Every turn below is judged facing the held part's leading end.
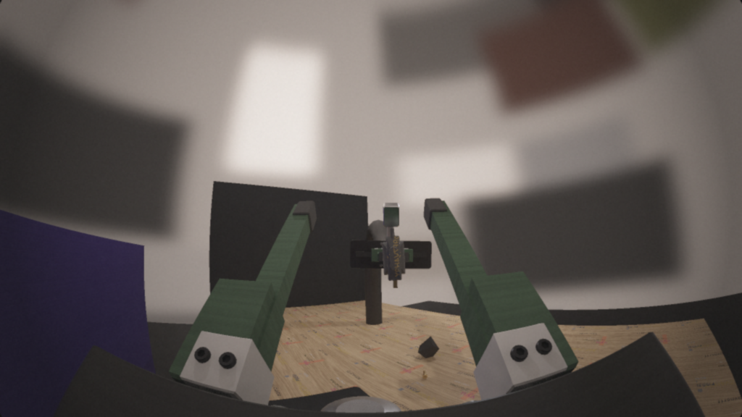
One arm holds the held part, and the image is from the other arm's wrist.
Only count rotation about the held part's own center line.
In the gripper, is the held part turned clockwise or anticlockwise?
anticlockwise
